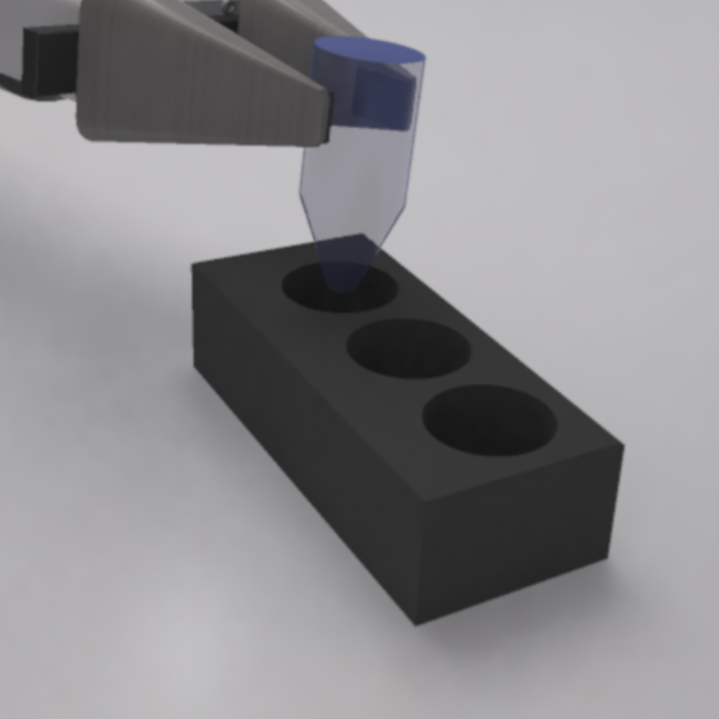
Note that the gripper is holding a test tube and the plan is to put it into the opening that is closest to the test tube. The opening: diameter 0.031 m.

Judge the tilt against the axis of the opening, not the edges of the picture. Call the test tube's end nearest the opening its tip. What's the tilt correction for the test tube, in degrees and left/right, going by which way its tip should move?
5° right
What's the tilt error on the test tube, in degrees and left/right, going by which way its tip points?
5° left
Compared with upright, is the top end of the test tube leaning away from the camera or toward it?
away
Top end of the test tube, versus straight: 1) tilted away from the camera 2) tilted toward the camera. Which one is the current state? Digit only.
1
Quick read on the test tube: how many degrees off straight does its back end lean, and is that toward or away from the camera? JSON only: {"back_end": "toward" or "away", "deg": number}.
{"back_end": "away", "deg": 5}
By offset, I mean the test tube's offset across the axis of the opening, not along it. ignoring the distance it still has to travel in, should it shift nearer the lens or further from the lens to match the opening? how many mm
further from the lens, 2.2 mm
